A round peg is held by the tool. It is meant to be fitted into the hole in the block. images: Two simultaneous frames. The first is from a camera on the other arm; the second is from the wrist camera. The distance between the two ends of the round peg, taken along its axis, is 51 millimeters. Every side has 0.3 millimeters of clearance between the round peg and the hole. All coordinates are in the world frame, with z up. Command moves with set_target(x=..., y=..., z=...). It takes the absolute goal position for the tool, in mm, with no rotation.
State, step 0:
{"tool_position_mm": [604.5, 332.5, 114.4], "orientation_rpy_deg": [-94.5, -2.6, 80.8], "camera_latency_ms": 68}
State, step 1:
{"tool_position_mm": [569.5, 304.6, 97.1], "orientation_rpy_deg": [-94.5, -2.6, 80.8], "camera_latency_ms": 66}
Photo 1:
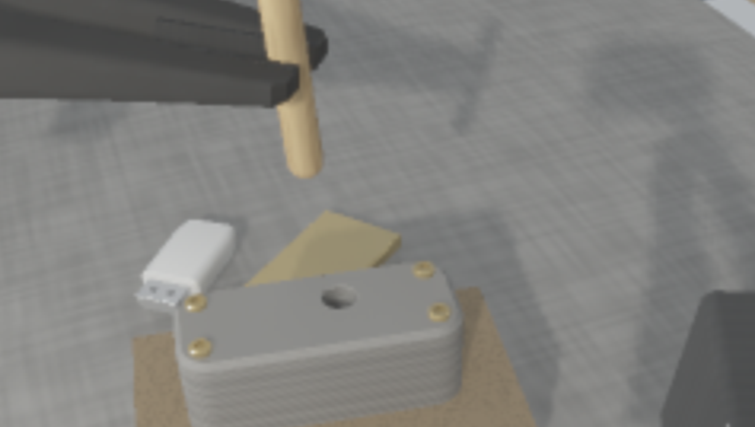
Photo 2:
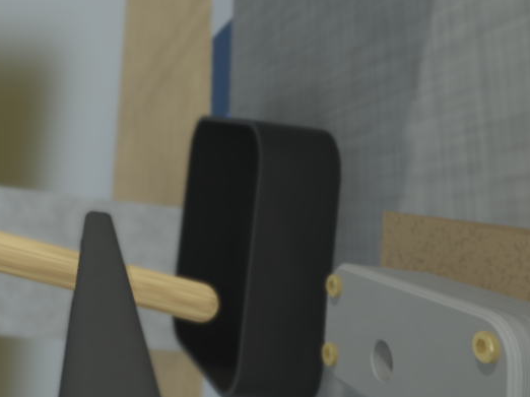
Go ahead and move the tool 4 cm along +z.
set_target(x=569.5, y=304.6, z=137.1)
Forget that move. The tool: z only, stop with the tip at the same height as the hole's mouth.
set_target(x=569.5, y=304.6, z=59.4)
